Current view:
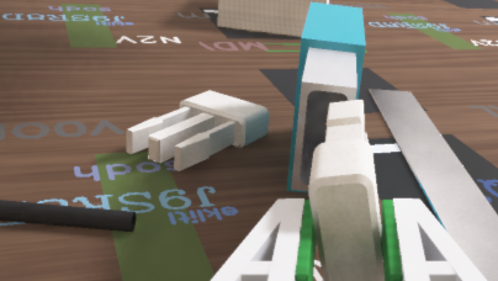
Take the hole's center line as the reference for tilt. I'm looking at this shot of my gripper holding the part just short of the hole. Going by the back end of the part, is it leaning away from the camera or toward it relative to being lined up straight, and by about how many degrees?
Away from the camera, 2°
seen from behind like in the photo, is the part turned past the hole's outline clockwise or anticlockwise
anticlockwise
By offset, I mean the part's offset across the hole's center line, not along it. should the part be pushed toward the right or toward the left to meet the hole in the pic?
toward the left
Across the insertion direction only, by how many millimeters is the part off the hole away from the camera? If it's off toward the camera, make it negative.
-0.9 mm
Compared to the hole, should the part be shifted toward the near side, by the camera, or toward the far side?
Toward the far side, 0.9 mm.
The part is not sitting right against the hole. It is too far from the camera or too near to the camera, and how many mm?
Too near to the camera, by 0.9 mm.
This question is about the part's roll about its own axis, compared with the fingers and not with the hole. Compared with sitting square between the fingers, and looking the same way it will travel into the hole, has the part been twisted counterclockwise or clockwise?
counterclockwise
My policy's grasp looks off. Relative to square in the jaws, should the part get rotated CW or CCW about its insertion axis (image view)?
CW
